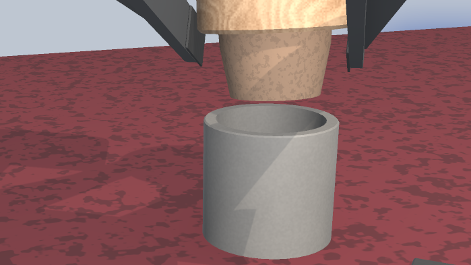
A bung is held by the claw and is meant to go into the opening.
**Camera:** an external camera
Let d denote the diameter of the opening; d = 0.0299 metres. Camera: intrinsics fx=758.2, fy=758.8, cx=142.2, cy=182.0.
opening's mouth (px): [270, 118]
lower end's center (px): [274, 95]
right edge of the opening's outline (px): [326, 119]
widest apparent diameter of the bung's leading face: 90 px
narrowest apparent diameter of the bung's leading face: 11 px
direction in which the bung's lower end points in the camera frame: [0.05, 0.97, 0.23]
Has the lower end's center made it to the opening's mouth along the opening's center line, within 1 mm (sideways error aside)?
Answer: no
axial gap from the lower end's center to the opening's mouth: 7 mm
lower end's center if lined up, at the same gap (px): [271, 94]
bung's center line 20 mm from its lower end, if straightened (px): [277, 19]
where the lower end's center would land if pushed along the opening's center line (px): [273, 118]
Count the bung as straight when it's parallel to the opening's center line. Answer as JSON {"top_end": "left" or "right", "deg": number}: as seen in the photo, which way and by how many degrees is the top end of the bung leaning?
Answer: {"top_end": "left", "deg": 3}
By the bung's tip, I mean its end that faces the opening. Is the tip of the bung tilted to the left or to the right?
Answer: The tip is tilted to the right.
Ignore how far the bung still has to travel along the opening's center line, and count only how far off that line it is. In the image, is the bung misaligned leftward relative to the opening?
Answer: No
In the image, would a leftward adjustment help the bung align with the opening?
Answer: Yes
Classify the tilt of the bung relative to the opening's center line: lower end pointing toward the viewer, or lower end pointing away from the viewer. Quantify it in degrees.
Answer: toward, 5 deg
